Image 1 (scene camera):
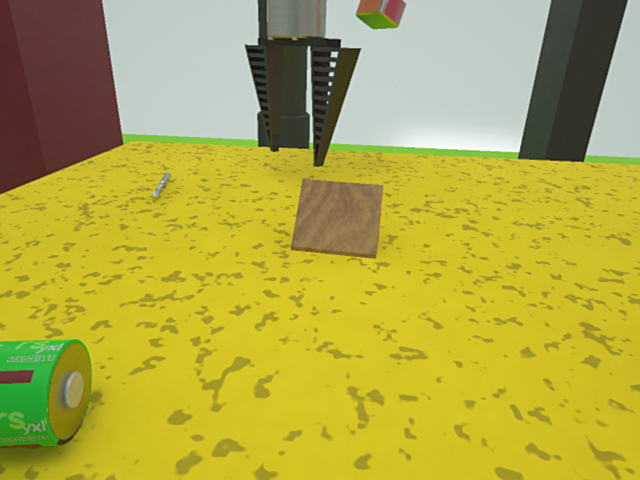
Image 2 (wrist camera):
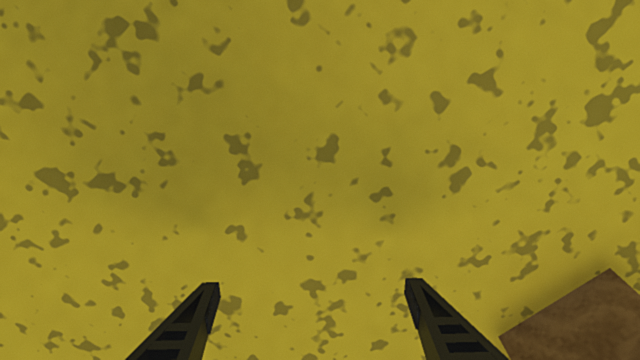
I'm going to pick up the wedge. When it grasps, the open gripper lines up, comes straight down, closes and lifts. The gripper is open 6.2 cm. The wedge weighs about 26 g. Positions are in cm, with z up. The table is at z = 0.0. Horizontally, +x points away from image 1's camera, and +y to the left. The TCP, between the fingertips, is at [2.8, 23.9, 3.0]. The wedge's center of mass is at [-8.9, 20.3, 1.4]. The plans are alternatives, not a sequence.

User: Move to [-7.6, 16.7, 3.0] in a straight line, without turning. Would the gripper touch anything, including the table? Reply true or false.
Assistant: false

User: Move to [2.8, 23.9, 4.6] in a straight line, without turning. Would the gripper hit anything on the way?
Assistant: No.

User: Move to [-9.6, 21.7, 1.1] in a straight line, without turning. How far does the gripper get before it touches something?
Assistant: About 7.0 cm

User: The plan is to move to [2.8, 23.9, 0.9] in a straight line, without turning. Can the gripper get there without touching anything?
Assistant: Yes.
